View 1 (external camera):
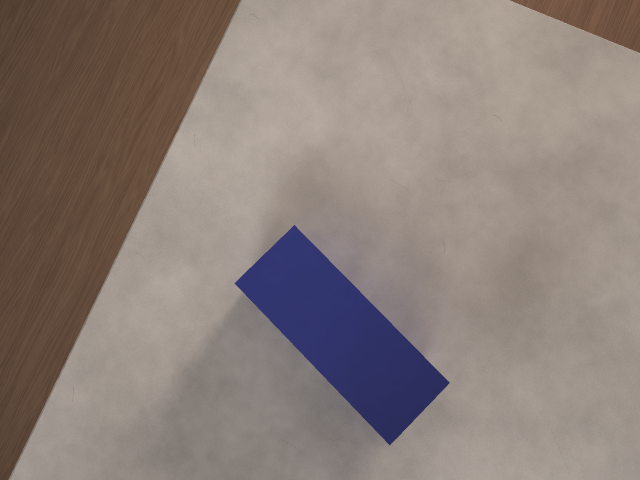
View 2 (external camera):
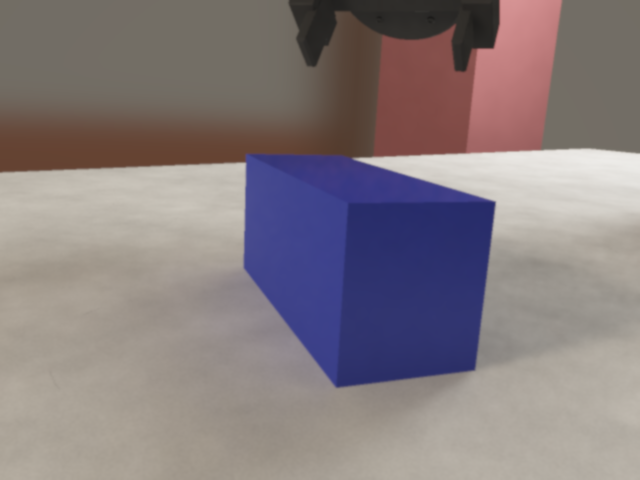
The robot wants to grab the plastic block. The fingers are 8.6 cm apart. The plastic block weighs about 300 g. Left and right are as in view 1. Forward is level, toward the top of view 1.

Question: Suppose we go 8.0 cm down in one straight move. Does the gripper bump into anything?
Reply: No
